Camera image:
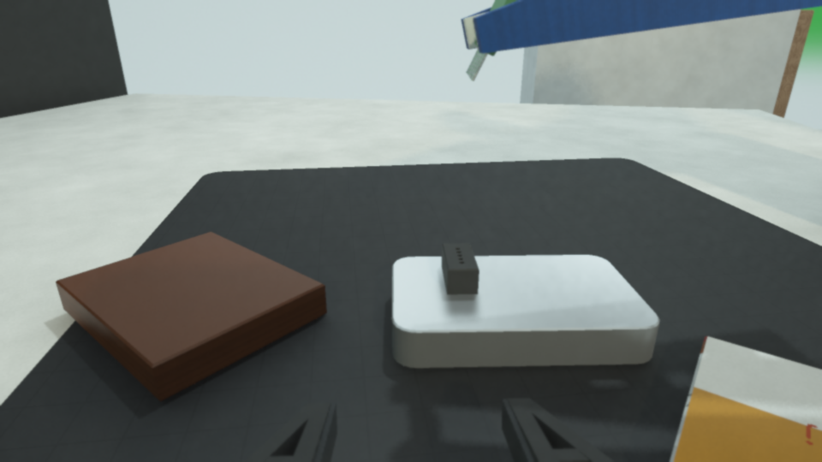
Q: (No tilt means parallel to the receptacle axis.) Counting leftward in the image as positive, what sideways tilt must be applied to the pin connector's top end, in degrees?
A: 25.3°

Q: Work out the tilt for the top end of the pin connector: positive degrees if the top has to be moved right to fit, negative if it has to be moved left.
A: -25.3°

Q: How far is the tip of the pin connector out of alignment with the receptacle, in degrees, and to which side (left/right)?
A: 25.3 degrees, left

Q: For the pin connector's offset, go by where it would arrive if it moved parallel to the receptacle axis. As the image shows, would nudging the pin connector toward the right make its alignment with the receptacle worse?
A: Yes

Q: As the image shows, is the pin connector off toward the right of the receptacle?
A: Yes

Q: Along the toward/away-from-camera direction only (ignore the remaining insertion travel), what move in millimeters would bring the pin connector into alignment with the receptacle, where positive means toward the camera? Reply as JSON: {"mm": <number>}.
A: {"mm": -4.9}

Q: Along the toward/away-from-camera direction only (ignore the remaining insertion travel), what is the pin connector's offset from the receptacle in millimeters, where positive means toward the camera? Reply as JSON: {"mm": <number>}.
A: {"mm": 4.9}

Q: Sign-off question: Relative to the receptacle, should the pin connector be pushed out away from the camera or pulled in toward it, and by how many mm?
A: Out away from the camera, 4.9 mm
